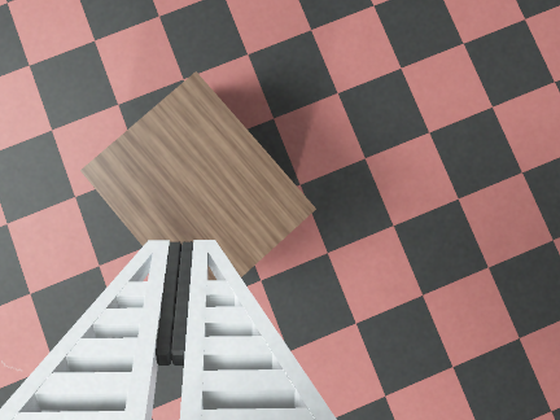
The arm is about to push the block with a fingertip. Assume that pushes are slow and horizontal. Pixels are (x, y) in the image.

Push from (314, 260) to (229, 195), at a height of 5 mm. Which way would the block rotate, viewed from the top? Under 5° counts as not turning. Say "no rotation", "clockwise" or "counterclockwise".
no rotation
